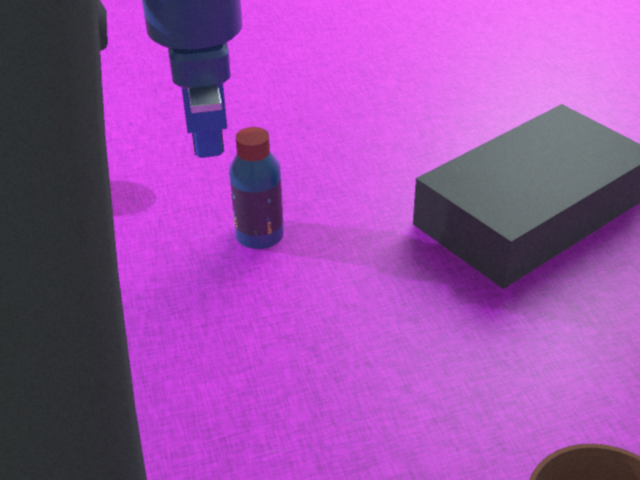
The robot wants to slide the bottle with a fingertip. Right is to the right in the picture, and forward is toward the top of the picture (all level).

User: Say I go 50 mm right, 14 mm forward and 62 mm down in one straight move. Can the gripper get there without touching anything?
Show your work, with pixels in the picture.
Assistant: Path of the gripper's tip: (209, 151) to (274, 200)
Height above the table: 94 mm to 32 mm
After 15 mm, a finger hits the bottle at (235, 158).
Answer: No
